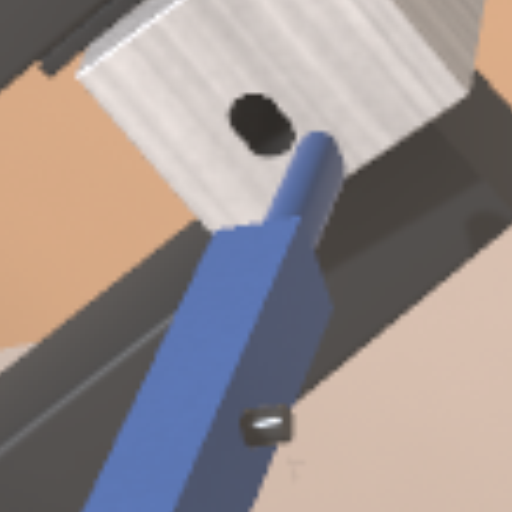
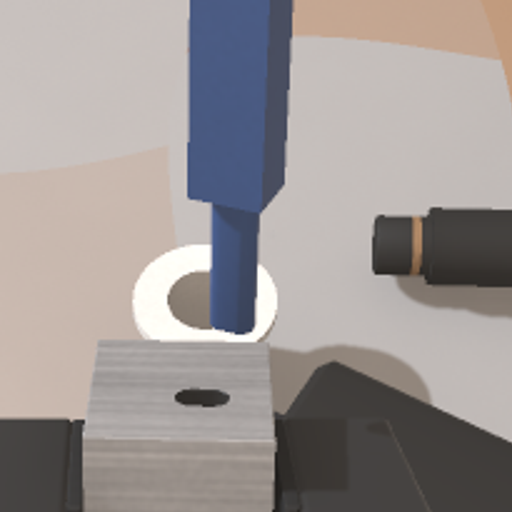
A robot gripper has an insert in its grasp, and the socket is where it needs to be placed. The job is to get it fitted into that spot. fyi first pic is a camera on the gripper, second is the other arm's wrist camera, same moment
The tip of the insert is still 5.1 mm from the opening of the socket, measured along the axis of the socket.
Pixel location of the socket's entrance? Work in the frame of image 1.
(261, 125)
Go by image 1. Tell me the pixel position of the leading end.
(322, 158)
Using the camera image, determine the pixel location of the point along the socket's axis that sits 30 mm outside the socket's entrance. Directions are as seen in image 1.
(193, 359)
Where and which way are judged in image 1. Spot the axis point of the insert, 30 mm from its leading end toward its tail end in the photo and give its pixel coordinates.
(199, 440)
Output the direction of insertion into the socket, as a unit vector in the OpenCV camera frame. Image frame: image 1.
[0.22, -0.55, 0.81]
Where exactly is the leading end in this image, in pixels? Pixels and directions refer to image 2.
(232, 325)
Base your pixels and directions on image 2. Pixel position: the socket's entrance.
(202, 397)
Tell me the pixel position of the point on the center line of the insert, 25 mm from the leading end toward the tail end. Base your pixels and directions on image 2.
(240, 46)
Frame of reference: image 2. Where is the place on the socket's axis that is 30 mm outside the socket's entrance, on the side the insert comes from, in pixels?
(209, 44)
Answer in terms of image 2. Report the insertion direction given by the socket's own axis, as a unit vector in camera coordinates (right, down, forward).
[0.00, 0.89, 0.45]
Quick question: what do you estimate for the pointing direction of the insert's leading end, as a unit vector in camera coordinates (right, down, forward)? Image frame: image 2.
[0.01, 0.82, 0.57]
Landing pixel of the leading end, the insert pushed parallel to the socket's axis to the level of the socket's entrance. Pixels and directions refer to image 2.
(230, 379)
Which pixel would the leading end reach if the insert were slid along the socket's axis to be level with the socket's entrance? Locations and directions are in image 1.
(331, 122)
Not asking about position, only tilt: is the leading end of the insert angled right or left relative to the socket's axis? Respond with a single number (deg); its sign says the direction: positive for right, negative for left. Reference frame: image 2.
0
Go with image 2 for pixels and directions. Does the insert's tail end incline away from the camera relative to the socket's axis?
No
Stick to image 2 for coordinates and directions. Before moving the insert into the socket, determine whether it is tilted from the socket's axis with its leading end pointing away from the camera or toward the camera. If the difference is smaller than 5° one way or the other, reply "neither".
Away
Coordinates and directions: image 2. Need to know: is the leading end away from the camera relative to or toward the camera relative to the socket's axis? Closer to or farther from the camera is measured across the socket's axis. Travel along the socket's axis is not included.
Away
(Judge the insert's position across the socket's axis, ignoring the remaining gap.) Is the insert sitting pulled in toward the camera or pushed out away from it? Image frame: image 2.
Pushed out away from the camera, 3.7 mm.
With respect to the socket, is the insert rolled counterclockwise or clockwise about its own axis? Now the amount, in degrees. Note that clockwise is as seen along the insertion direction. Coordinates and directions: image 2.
Clockwise, 22°
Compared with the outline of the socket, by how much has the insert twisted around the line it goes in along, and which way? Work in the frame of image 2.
Clockwise, 22°.
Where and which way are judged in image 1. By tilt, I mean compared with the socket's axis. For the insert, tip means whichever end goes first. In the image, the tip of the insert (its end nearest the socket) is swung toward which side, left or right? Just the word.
right
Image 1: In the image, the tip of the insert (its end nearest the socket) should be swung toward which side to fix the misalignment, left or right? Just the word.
left
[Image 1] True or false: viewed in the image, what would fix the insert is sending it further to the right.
False
